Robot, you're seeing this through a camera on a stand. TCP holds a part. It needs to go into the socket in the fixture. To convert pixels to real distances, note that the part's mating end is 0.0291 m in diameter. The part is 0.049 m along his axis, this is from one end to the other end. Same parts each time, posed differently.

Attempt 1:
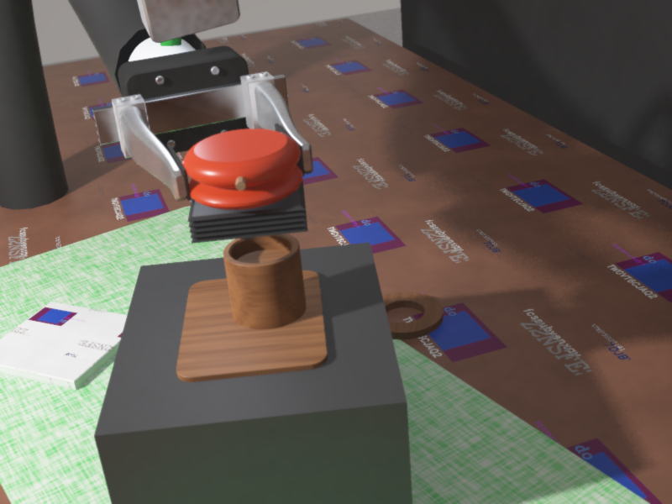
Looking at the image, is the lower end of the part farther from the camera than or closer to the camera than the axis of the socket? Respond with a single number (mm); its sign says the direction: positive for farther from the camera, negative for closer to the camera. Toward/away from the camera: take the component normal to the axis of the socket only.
-3.7
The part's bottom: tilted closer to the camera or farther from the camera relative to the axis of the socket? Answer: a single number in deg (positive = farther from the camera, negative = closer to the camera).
0

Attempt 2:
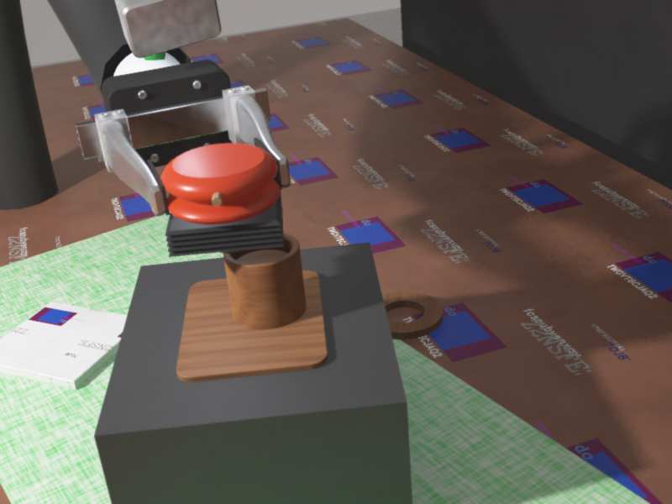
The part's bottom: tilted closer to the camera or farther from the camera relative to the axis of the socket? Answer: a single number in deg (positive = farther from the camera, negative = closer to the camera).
0

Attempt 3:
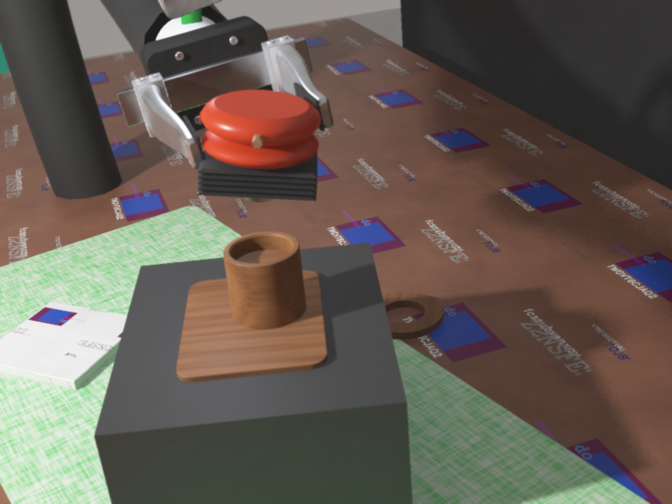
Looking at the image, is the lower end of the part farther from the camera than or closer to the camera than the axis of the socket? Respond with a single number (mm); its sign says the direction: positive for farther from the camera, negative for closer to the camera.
-1.6

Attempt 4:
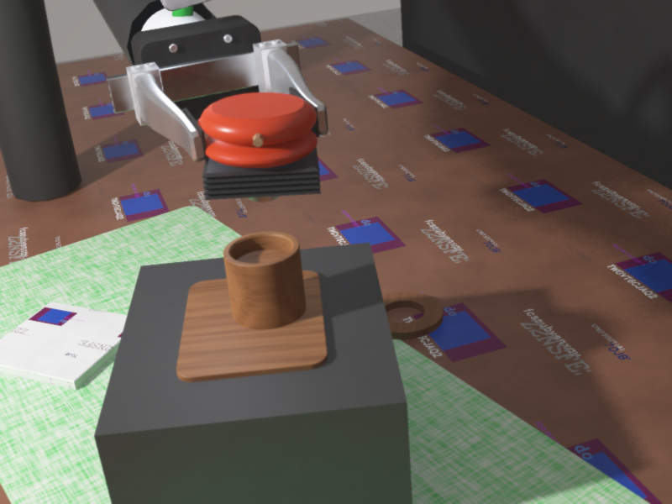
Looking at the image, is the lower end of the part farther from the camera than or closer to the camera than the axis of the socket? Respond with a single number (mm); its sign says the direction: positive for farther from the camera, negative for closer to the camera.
5.8
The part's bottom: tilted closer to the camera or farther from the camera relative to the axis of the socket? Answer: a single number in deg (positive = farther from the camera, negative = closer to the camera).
-1

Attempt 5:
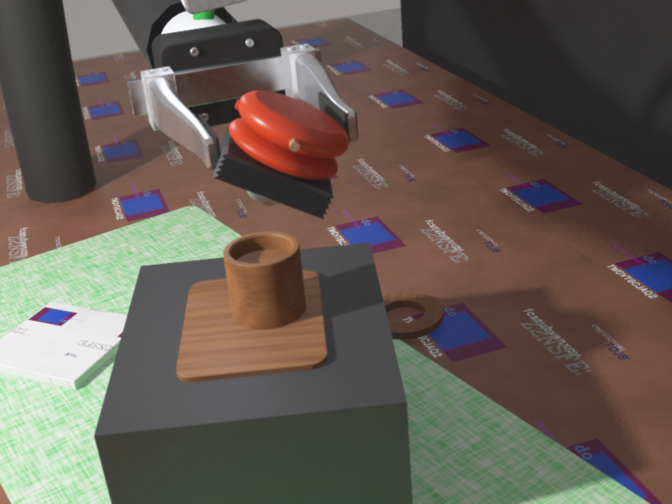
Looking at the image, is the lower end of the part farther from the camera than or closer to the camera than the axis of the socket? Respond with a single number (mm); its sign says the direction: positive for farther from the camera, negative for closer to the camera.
-3.9
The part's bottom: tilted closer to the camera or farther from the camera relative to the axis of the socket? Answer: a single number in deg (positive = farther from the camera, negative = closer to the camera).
-1

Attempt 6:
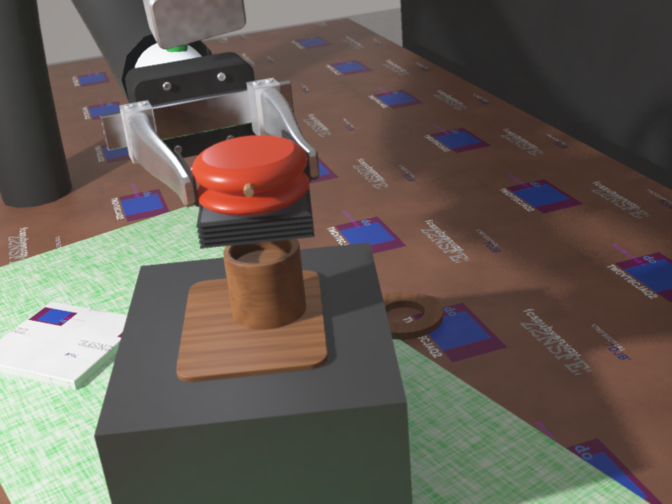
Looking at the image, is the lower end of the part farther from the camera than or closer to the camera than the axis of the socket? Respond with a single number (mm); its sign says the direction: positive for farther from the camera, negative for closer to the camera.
0.0
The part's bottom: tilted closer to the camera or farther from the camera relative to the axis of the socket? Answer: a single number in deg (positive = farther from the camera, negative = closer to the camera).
0

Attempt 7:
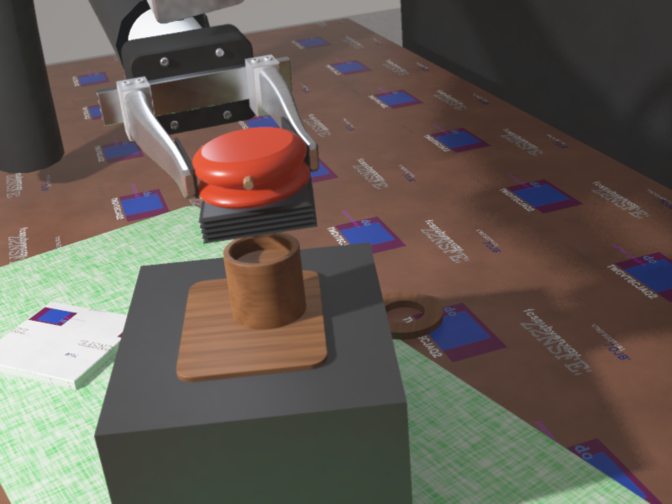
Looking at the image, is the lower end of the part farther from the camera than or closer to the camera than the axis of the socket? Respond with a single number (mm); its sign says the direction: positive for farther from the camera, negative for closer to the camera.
1.2
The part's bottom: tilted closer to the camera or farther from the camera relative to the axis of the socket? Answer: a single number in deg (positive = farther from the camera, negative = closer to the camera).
0

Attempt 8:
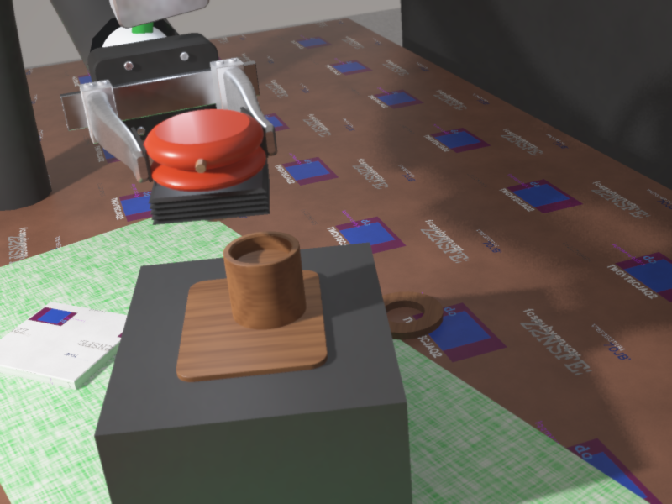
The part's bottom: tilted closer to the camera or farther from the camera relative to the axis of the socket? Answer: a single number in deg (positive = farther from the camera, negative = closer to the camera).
2
